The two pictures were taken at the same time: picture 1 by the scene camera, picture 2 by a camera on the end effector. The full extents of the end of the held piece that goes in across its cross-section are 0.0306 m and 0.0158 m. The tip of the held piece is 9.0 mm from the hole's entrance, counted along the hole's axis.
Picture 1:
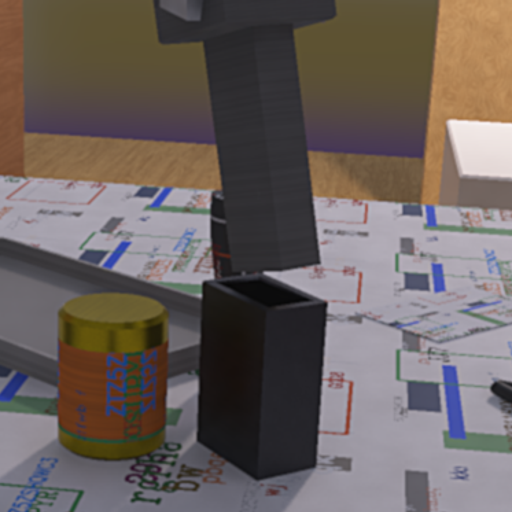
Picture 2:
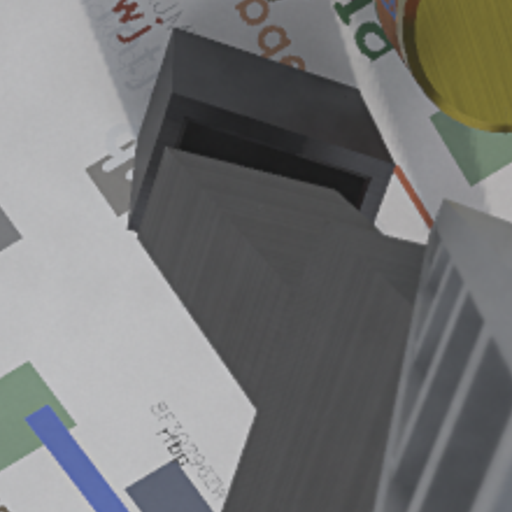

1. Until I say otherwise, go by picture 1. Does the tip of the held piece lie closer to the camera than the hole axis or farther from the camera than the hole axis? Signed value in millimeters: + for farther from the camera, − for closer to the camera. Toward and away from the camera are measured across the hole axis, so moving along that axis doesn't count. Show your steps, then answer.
Picture 1: tip at (275, 268), hole at (263, 291)
Picture 2: tip at (237, 213), hole at (262, 197)
Let g be the gap along the axis, d the offset away from picture 1's camera, and s the offset to the right in picture 1
s ≈ 3.7 mm
In picture 1 it looks 8.0 mm out along the axis: 0.96 g + 0.28 d = 8.0
In picture 2 it looks 2.0 mm out along the axis: 0.28 g + 0.86 d + 0.43 s = 2.0
Solving: g = 9.1 mm, d = -2.5 mm
Final answer: -2.5

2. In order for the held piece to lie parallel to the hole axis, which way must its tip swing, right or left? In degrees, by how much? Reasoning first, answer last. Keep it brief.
Tip at (275, 268)
50 mm back along its center line: (257, 119)
If it were straight, that would be at (284, 120)
The difference has a component of 26.8 px left
At about 3.03 px/mm, that's 26.8 / 3.03 = 8.8 mm
Its tail end leans asin(8.8 / 50) = 10° that way, so its tip points right
Final answer: Left, 10 degrees

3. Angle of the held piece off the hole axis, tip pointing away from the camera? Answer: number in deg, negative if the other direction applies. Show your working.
If it were straight, the held piece would be seen about 75° from end-on
It's seen about 86° from end-on
Its tail end leans 86 - 75 = 11° farther from the camera, so its tip points closer to the camera
Final answer: -11

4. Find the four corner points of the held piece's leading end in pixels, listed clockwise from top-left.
(232, 271), (270, 265), (321, 264), (282, 271)

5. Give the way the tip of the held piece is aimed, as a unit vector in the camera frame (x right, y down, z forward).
[0.13, 0.98, 0.15]

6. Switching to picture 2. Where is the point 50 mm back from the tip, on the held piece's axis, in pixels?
(340, 328)

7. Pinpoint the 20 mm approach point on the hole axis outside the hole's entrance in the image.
(268, 232)

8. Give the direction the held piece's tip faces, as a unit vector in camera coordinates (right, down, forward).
[-0.37, -0.35, 0.86]

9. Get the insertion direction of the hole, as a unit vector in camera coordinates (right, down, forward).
[-0.13, -0.32, 0.94]

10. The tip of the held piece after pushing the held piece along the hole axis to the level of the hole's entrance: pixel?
(236, 198)

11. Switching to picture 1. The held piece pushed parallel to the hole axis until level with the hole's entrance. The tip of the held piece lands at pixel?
(274, 293)
